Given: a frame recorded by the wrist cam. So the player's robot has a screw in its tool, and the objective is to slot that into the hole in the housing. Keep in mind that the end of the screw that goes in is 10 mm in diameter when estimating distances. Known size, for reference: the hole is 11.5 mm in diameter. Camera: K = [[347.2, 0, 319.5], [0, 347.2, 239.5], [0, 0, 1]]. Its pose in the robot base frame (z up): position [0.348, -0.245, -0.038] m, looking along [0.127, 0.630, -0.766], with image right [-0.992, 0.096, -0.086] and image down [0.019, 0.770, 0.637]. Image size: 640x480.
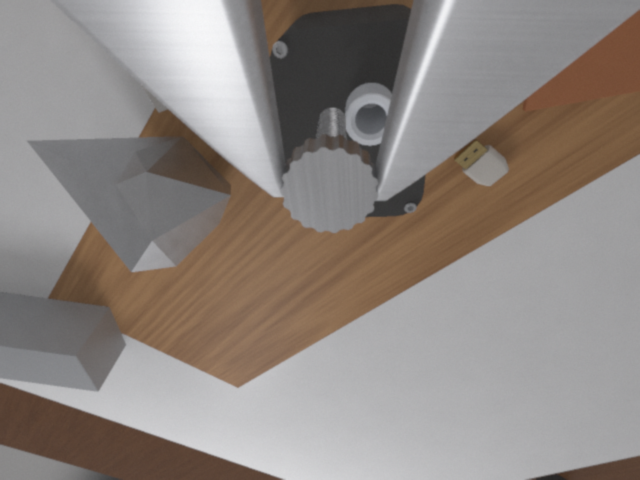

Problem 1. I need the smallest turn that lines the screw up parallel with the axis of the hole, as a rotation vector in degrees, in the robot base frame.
[-1, 3, 0]
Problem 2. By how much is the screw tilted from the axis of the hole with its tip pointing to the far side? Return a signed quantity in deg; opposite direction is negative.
1
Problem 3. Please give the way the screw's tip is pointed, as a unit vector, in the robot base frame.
[0.05, 0.02, -1.00]
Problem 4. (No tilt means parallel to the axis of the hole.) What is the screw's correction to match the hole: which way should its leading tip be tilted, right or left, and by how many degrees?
Right, 3 degrees
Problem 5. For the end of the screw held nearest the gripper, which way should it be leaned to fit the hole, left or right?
left
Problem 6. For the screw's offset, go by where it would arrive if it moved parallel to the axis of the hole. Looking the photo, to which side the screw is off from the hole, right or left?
Left
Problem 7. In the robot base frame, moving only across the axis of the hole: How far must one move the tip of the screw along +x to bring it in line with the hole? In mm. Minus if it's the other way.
-13.9
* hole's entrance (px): (370, 120)
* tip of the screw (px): (332, 120)
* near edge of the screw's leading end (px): (332, 107)
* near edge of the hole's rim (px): (372, 104)
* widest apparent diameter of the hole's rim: 33 px
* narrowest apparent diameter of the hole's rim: 31 px
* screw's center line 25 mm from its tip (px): (330, 149)
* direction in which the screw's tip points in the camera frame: [0.04, -0.62, 0.78]
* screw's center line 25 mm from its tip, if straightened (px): (327, 151)
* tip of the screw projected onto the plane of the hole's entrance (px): (332, 119)
